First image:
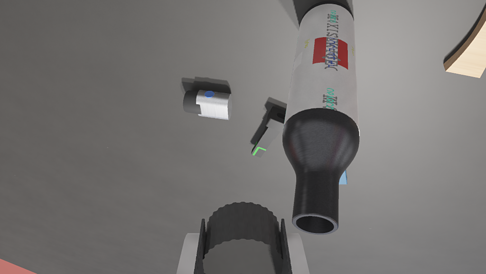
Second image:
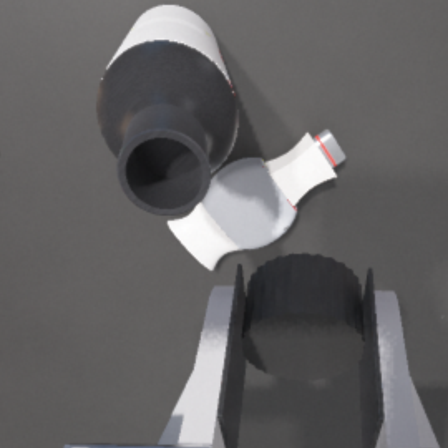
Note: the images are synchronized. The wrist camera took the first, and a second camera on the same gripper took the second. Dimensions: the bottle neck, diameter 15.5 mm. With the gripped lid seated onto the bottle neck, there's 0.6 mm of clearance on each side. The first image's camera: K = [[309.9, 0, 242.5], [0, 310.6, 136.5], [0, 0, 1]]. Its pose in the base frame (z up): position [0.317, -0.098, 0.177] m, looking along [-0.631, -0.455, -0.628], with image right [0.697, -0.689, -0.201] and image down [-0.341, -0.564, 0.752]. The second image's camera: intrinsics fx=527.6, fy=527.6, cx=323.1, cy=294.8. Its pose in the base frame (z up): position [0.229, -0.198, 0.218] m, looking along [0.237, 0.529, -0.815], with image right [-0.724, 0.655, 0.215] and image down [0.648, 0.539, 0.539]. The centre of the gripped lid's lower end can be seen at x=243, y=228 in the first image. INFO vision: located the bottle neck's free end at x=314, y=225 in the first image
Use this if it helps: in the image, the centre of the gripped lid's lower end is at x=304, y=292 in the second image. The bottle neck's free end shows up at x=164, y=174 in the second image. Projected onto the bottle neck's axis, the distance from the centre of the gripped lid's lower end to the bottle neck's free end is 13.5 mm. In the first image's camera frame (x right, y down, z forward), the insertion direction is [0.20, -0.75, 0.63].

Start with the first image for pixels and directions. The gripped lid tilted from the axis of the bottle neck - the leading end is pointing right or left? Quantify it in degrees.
Left, 11.8 degrees

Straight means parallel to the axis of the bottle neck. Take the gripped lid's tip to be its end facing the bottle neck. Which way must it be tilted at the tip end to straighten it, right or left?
right
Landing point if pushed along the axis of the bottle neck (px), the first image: x=251, y=187
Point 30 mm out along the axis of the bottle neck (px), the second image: x=157, y=259
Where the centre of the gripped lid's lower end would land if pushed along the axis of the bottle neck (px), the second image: x=291, y=255
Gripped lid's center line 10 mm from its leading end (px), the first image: x=243, y=259

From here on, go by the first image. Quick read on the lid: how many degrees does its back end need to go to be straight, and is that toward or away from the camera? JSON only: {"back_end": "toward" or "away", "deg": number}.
{"back_end": "away", "deg": 18.0}

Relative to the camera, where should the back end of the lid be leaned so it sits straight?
Away from the camera

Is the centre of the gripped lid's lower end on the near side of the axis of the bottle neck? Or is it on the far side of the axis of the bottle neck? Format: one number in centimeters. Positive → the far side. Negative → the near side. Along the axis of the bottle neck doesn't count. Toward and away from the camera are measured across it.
-1.83
